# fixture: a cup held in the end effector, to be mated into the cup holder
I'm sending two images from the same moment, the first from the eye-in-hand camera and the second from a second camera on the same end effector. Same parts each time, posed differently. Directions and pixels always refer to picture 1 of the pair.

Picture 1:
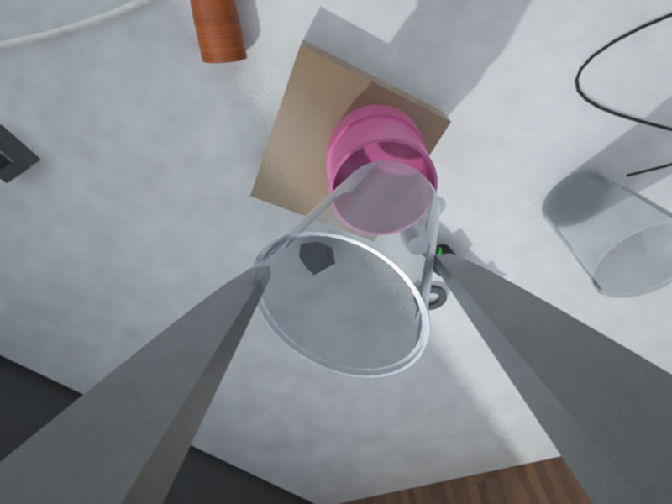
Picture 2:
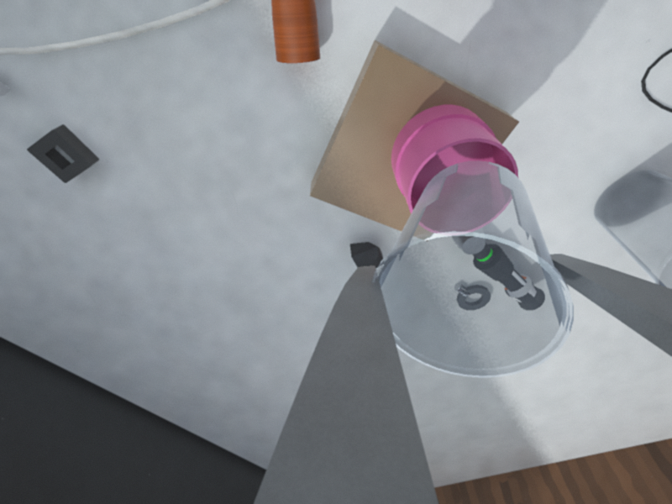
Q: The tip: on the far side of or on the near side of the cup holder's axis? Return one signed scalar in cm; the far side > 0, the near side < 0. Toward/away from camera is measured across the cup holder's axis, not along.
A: 0.3

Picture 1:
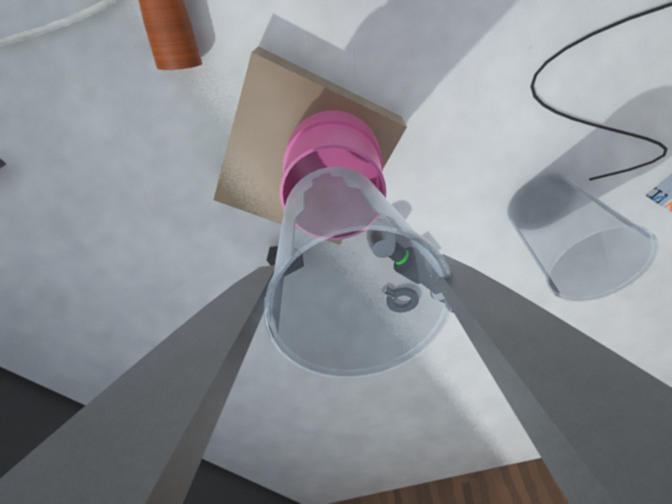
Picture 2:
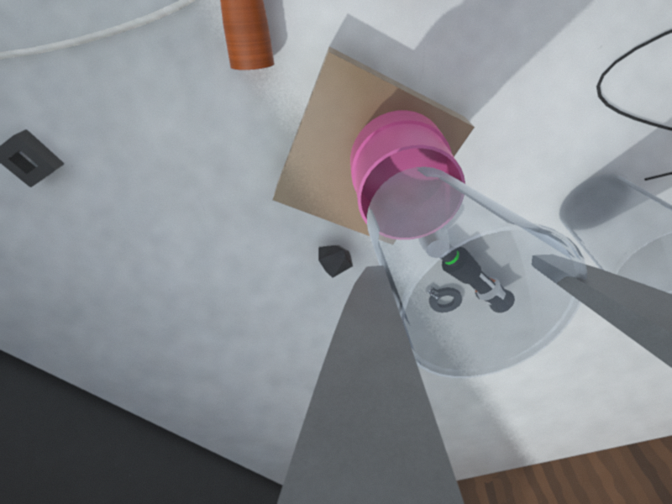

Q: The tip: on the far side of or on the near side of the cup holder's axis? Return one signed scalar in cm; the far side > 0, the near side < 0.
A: 0.4

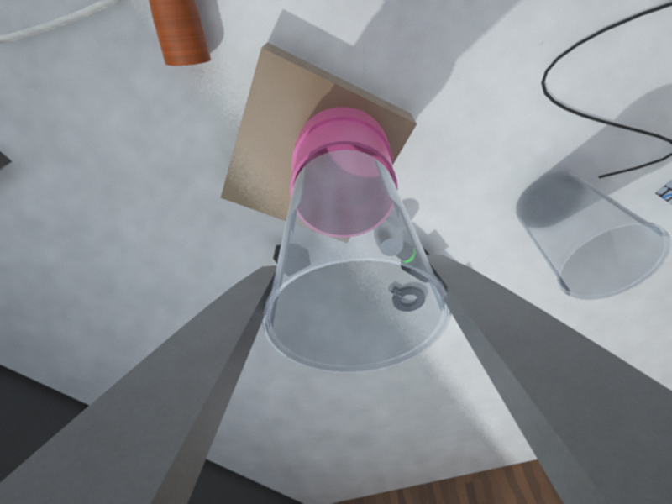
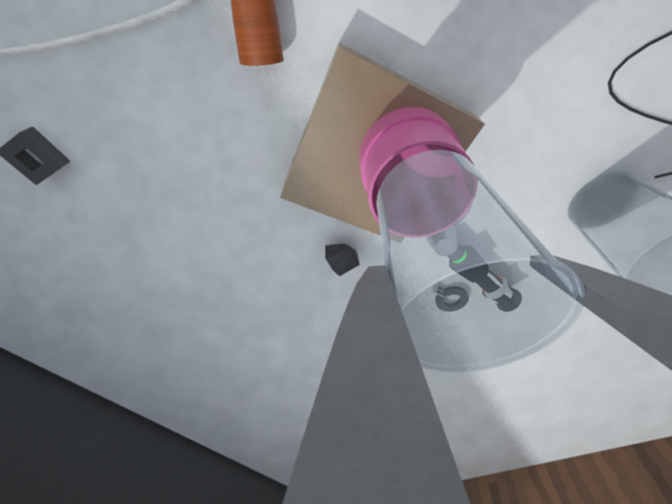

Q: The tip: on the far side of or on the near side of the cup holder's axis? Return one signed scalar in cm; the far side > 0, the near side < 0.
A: -0.4
